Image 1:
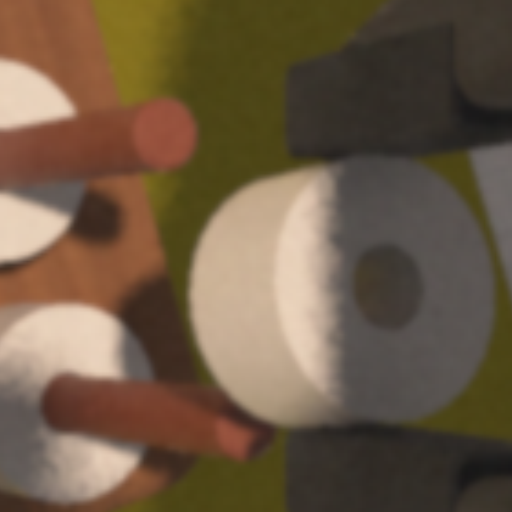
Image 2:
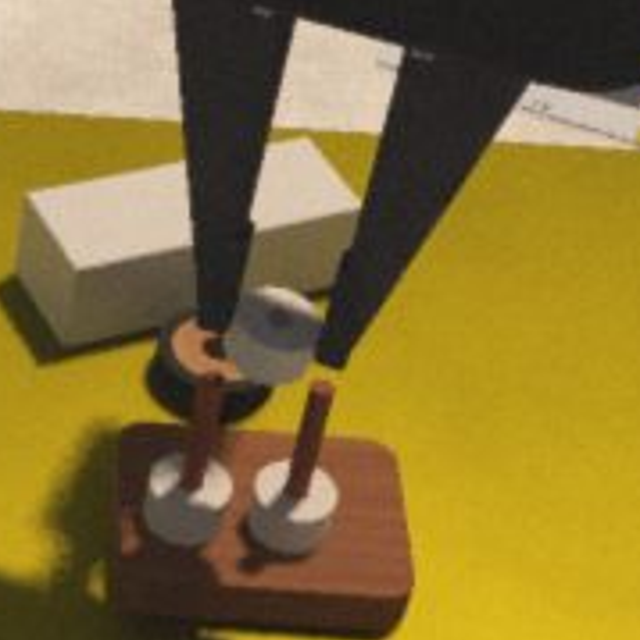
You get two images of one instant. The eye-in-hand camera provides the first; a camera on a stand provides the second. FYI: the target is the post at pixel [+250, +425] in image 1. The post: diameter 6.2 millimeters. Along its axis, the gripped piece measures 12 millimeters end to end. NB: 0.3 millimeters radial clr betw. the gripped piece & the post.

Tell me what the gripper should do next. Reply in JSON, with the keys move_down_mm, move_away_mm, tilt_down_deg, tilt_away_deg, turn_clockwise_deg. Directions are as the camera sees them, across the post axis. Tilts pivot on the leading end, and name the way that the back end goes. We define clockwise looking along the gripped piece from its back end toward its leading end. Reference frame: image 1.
{"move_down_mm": 10.7, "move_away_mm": 2.7, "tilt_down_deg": 6, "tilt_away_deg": -2, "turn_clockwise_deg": 0}
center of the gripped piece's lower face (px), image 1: (296, 301)
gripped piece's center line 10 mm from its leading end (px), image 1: (371, 289)
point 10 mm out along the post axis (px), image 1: (314, 433)
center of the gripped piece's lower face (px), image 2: (266, 354)
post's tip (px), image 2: (213, 377)
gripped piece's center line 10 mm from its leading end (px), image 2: (277, 325)
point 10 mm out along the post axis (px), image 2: (220, 346)
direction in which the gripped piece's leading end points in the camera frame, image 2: [-0.20, 0.70, 0.69]
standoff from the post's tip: 10.3 mm
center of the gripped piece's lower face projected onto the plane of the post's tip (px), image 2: (259, 385)
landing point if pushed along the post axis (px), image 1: (231, 301)
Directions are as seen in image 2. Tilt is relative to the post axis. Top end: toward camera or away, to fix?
away
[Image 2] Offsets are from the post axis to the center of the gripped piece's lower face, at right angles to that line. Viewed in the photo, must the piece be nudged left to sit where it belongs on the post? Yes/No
Yes
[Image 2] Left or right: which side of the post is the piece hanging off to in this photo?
right
